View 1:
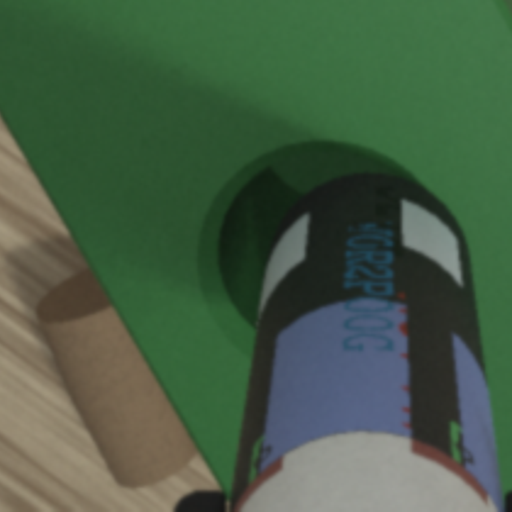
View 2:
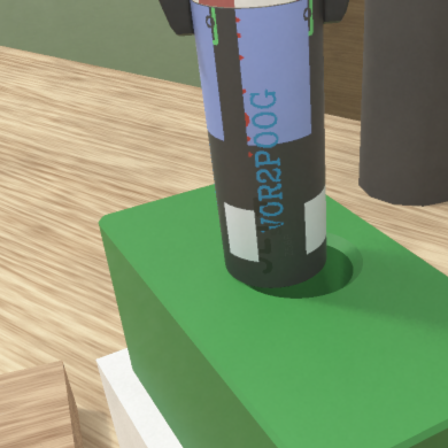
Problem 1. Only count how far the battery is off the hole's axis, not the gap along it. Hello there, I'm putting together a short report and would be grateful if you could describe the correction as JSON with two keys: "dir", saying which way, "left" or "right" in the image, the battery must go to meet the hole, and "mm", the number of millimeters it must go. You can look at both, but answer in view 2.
{"dir": "right", "mm": 4.6}
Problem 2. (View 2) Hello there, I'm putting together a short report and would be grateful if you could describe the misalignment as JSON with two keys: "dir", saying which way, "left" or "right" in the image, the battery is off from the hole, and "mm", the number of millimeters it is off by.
{"dir": "left", "mm": 4.6}
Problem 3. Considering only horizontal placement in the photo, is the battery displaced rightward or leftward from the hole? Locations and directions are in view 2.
It's displaced leftward.
